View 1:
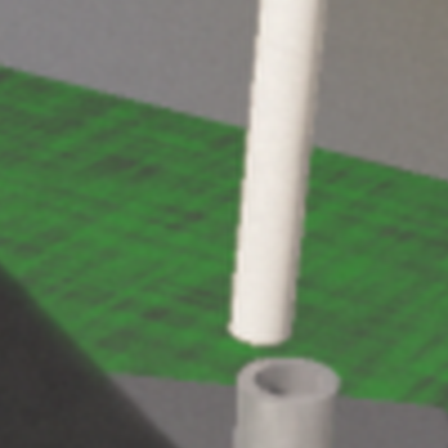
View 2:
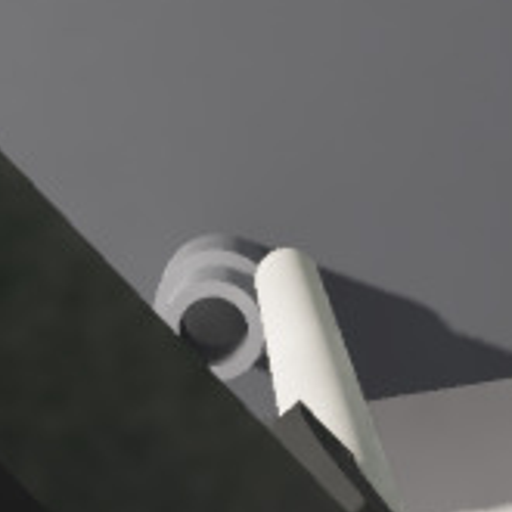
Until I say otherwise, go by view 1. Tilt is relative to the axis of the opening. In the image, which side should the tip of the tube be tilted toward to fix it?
Right
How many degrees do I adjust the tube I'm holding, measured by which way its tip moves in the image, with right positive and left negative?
3°
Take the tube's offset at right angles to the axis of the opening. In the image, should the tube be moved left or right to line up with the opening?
Right
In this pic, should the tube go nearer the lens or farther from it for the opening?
Nearer
